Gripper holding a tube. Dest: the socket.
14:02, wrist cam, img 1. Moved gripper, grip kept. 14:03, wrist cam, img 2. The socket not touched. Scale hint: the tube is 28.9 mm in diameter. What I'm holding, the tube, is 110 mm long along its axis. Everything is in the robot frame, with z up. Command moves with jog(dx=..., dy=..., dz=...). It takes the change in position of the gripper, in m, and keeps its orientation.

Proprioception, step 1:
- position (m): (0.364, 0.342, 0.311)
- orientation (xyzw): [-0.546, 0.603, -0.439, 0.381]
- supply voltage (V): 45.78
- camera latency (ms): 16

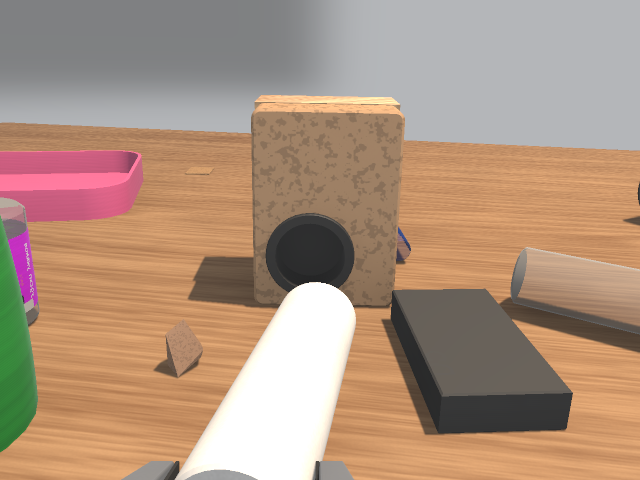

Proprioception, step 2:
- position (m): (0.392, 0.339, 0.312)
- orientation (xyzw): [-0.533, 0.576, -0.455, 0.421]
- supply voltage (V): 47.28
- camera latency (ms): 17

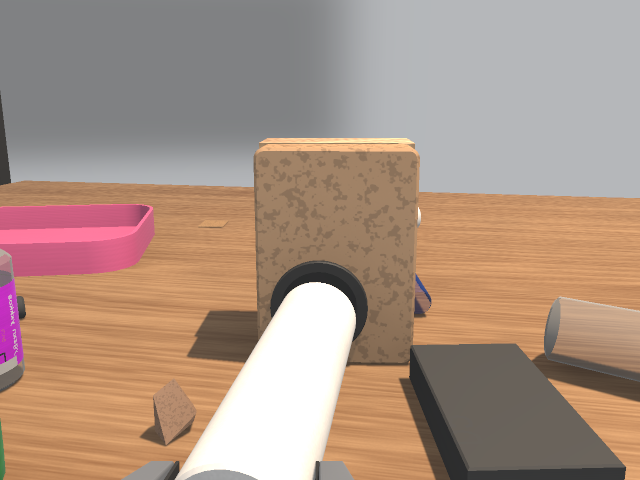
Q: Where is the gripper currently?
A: (0.392, 0.339, 0.312)

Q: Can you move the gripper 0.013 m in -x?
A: jog(dx=-0.013, dy=0.000, dz=0.000)

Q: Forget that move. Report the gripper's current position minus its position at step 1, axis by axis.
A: (0.028, -0.003, 0.001)
